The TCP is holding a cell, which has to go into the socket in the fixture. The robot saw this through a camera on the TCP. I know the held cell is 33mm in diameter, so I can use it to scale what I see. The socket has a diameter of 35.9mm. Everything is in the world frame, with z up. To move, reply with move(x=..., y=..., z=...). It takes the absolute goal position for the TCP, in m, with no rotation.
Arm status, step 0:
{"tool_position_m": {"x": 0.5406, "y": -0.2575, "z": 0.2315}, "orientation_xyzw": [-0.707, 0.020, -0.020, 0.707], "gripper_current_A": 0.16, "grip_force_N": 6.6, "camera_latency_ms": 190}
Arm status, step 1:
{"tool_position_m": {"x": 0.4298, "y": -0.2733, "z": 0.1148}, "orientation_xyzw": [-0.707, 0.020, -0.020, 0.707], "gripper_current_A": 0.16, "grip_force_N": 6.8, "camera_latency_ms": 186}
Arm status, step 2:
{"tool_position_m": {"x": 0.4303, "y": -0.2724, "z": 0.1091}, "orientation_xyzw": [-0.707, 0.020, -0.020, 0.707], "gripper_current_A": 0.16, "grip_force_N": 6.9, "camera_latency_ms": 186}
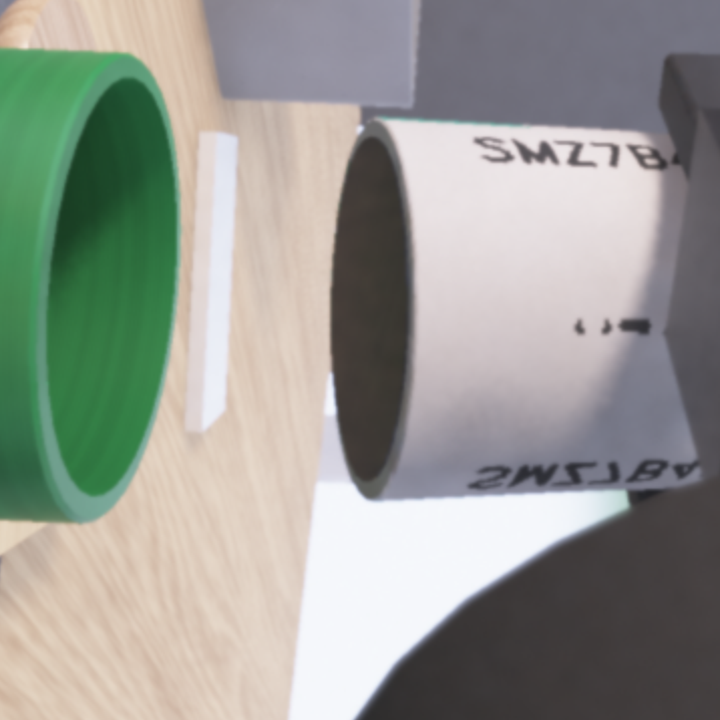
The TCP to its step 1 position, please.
move(x=0.4298, y=-0.2733, z=0.1148)
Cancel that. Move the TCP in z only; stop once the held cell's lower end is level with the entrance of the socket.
move(x=0.4303, y=-0.2724, z=0.0881)
